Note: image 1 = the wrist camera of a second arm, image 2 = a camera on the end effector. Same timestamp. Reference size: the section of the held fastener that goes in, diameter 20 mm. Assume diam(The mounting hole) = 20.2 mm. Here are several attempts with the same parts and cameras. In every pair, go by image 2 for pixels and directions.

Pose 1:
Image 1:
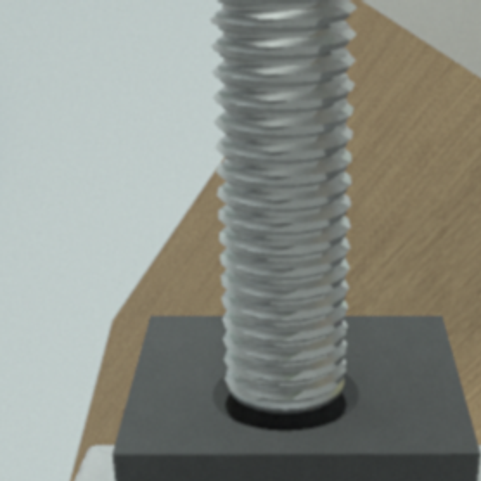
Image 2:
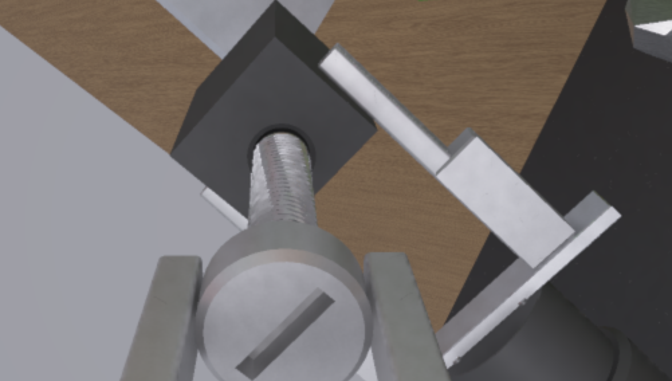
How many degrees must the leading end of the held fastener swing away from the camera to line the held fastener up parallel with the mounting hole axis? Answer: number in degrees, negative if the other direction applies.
0
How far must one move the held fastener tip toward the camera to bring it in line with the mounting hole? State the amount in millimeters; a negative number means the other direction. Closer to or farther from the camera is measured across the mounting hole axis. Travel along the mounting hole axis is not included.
0.0
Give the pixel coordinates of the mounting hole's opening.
(281, 157)

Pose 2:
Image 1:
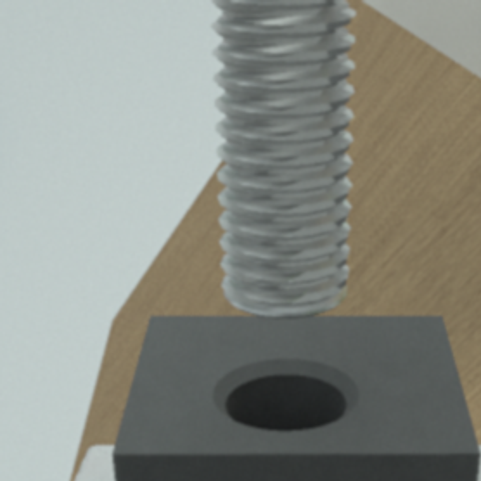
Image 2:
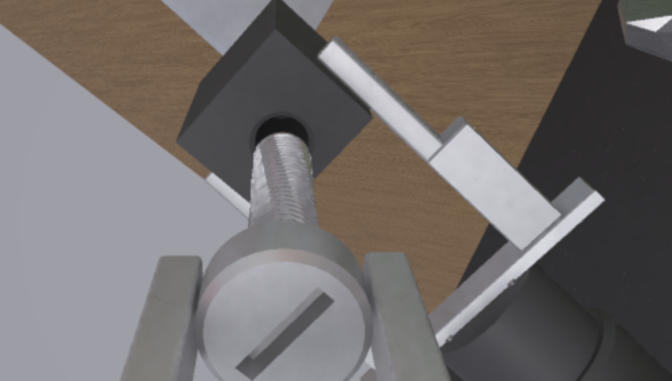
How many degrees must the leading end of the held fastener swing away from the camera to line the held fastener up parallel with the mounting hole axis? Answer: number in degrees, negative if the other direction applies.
0
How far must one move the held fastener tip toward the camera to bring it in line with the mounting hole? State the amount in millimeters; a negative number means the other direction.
0.0
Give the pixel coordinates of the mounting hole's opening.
(281, 143)

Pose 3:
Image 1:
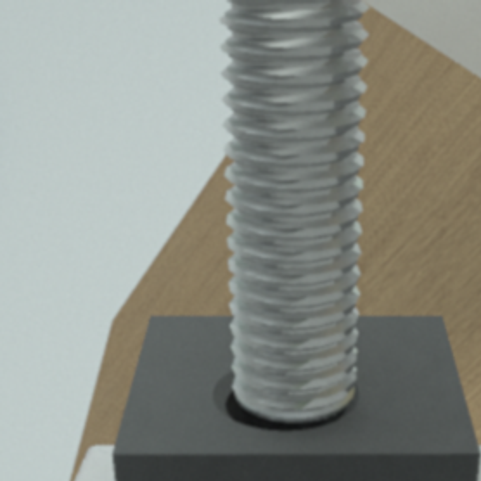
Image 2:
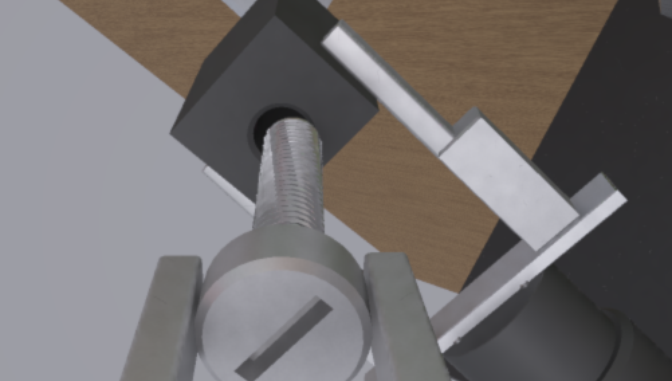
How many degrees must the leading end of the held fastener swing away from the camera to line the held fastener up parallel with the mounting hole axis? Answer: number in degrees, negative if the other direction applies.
0
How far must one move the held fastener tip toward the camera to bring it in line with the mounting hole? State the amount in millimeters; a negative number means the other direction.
1.3
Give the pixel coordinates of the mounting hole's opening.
(281, 136)

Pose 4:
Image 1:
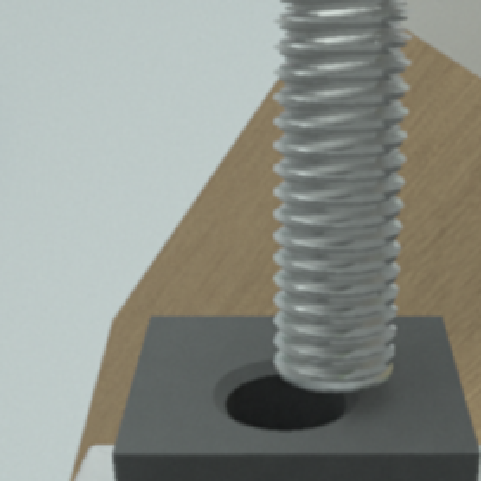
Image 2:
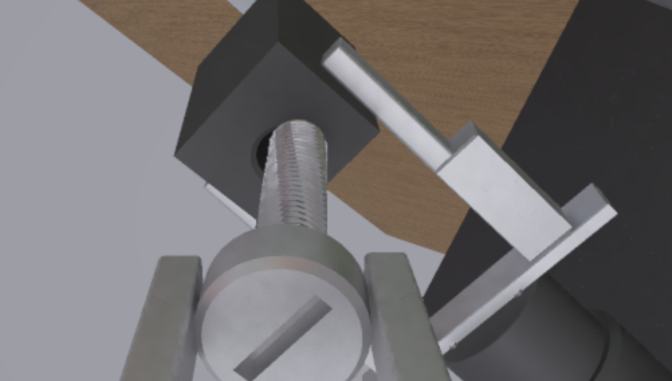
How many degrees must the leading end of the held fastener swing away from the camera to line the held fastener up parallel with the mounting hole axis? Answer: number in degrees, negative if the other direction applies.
-4
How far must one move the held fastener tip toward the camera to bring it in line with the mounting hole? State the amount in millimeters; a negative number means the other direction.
-6.2
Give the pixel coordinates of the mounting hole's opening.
(284, 157)

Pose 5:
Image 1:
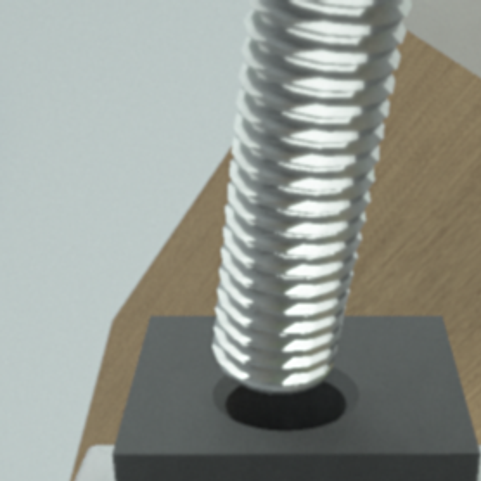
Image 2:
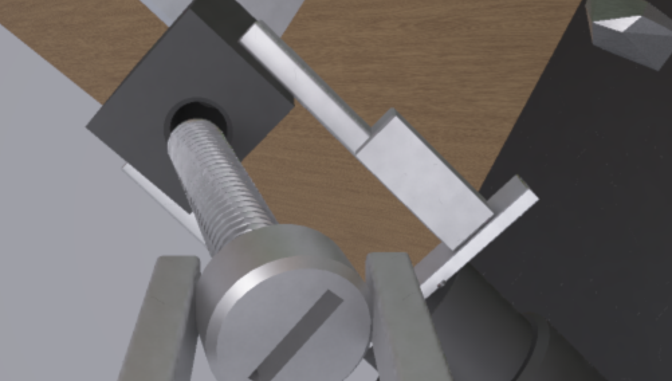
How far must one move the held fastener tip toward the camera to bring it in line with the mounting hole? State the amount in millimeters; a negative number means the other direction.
2.5
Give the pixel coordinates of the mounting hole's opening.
(198, 131)
